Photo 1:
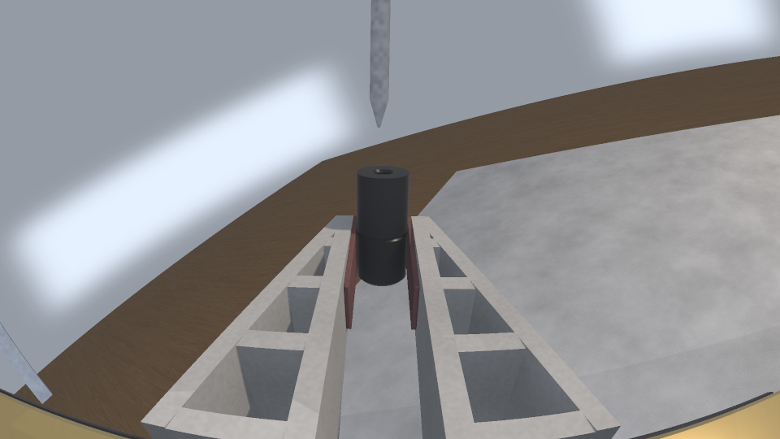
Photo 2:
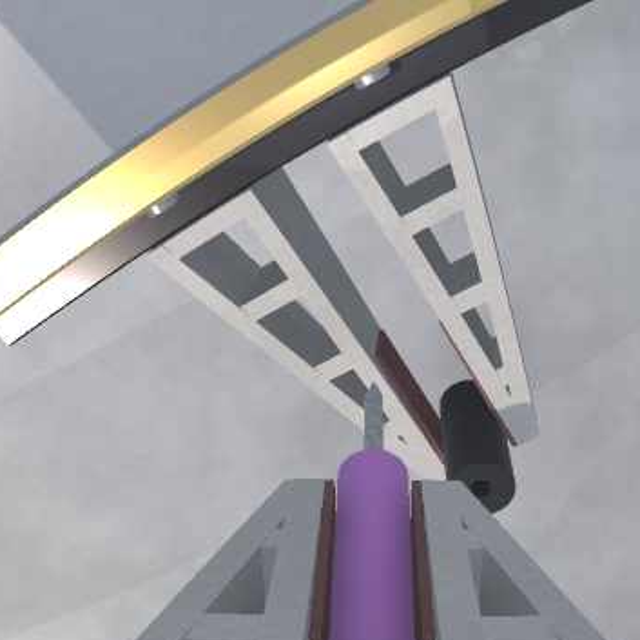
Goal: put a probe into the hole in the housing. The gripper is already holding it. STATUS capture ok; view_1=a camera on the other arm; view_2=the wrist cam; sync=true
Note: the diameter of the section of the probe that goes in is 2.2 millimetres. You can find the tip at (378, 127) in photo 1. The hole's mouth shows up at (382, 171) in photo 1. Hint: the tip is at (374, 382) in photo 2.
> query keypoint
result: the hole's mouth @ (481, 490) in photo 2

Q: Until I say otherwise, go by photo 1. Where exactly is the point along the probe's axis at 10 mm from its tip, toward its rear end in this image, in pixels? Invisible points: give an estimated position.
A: (380, 40)

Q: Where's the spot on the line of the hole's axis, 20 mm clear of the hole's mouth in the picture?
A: (384, 72)

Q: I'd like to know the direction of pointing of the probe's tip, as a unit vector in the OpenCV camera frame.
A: [-0.02, 0.94, 0.35]

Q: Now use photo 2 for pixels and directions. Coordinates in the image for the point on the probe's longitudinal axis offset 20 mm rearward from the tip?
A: (373, 486)

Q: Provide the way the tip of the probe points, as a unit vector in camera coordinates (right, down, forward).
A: [-0.01, -0.64, 0.76]

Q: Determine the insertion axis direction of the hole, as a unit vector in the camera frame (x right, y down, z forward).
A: [-0.01, -0.64, 0.76]

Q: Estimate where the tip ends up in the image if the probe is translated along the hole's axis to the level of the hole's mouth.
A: (374, 328)

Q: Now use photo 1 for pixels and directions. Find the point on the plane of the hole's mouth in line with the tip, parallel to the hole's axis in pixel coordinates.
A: (377, 235)

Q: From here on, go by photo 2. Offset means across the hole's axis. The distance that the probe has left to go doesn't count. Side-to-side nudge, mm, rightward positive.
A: 13.6 mm

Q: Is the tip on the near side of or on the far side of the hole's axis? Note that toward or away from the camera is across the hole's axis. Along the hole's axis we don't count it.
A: Near side

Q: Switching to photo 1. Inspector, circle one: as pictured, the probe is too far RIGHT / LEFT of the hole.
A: Left

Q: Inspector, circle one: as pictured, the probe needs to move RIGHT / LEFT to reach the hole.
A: Right
